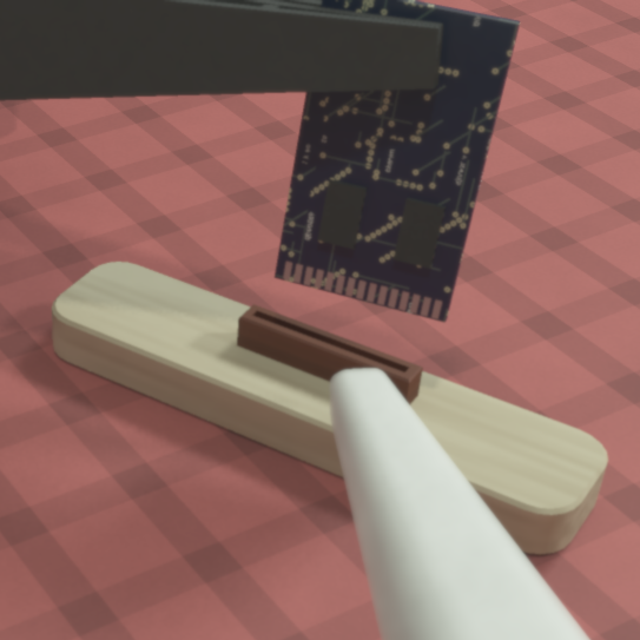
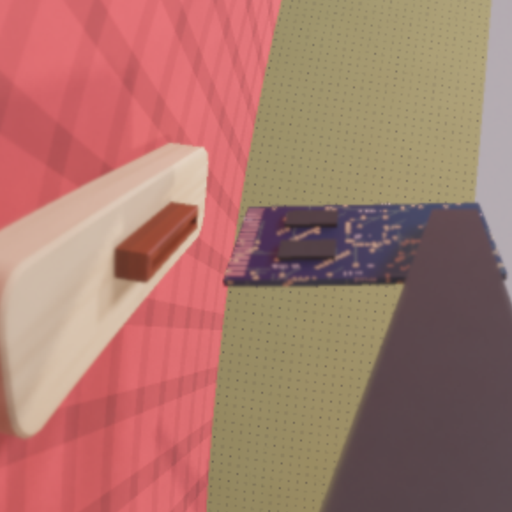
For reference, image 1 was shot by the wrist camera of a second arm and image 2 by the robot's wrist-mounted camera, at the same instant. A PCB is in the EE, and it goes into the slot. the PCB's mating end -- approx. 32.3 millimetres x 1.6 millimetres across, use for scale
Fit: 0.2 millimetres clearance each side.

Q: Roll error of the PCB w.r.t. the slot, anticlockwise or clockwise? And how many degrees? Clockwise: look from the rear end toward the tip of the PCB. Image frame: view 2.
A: 12° anticlockwise
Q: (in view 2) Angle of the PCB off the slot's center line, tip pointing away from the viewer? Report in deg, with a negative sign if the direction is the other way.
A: 2
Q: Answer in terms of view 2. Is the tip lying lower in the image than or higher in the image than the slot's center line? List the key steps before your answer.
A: Tip at (236, 242), slot at (176, 240)
Gap along the axis ≈ 11.8 mm
Pushed straight in, it lands at (183, 234)
Its miss has a component of 6.1 px toward the top of the picture
Scale that way ≈ 4.81 px/mm
Offset = 6.1 / 4.81 = 1.3 mm
Final answer: Higher
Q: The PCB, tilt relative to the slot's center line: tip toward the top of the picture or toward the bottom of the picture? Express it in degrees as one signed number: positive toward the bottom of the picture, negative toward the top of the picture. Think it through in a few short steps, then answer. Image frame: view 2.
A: Tip at (236, 242)
50 mm back along its center line: (472, 238)
If it were straight, that would be at (469, 272)
The difference has a component of 34.6 px toward the top of the picture
At about 4.67 px/mm, that's 34.6 / 4.67 = 7.4 mm
Its rear end leans asin(7.4 / 50) = 9° that way, so its tip points toward the bottom of the picture
Final answer: 9
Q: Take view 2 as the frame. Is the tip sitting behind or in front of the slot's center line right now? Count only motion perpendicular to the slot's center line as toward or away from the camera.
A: Behind
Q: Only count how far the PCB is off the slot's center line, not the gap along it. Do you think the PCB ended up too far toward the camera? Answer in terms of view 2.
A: No
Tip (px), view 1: (359, 298)
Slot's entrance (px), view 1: (328, 340)
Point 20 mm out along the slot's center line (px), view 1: (339, 250)
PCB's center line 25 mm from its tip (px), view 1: (385, 170)
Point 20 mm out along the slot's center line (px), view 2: (270, 254)
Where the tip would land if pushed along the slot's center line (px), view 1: (352, 350)
